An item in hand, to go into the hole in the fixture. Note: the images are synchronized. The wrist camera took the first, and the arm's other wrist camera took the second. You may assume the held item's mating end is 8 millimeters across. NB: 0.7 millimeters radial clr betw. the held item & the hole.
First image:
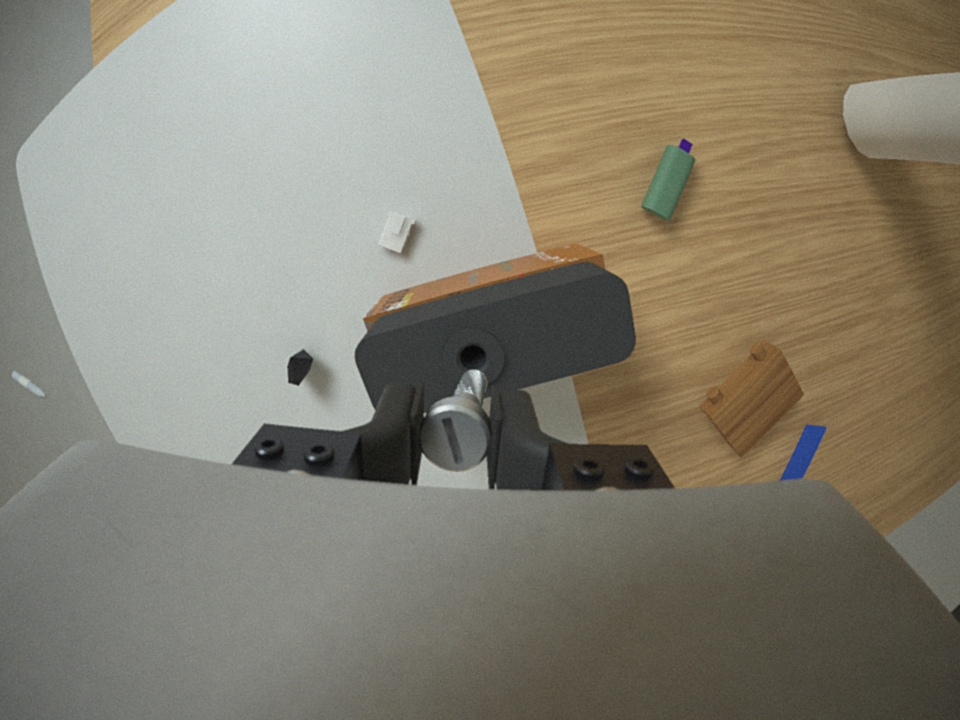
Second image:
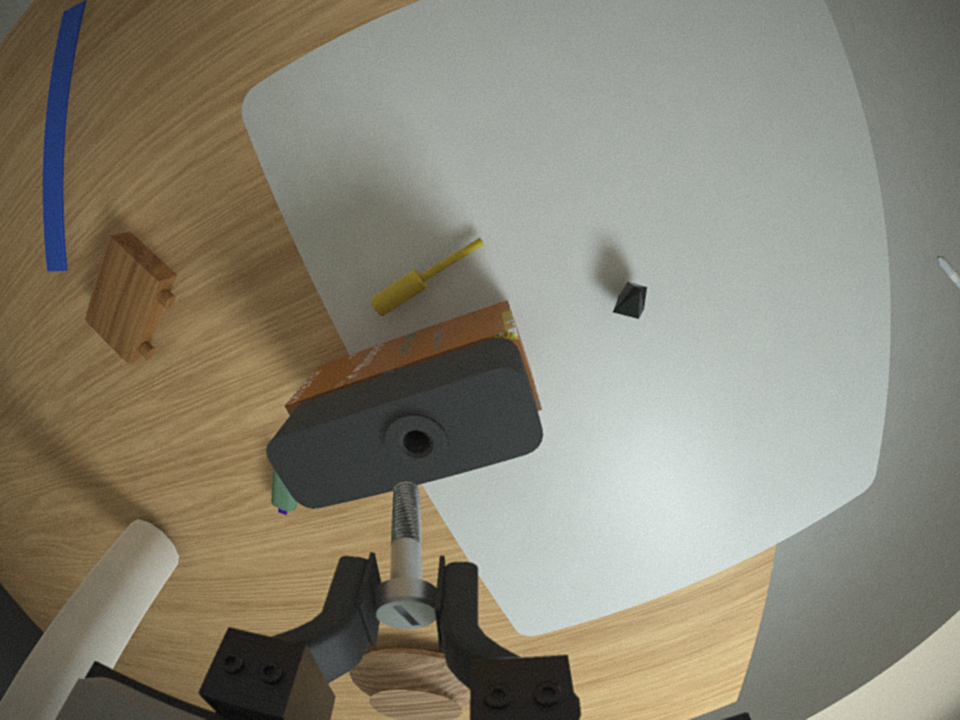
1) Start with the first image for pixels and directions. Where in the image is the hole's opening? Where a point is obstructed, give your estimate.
x=473, y=359

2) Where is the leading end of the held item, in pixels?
x=474, y=382

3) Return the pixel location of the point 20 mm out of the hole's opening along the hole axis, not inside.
x=473, y=382

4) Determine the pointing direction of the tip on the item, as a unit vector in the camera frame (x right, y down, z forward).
[0.09, -0.24, 0.97]

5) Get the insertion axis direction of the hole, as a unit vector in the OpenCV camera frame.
[-0.02, -0.35, 0.94]

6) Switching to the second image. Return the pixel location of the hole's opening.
x=416, y=443

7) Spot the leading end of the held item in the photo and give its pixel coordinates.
x=406, y=490

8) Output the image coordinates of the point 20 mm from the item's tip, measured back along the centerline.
x=406, y=544

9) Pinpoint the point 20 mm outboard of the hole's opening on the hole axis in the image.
x=407, y=479

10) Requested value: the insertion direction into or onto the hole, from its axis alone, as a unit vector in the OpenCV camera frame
[0.00, -0.36, 0.93]

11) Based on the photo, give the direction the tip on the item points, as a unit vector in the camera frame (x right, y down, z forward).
[-0.12, -0.45, 0.88]

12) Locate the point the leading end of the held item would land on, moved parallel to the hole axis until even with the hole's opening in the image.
x=416, y=447

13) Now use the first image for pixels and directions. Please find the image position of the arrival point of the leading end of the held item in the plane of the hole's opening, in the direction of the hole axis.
x=473, y=355

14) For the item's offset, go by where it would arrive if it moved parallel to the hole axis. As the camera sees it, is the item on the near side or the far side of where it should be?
the near side

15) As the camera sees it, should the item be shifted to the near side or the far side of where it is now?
the far side

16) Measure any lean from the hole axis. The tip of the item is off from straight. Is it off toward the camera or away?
away

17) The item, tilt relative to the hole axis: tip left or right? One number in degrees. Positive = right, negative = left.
6

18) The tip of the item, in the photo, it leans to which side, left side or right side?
right
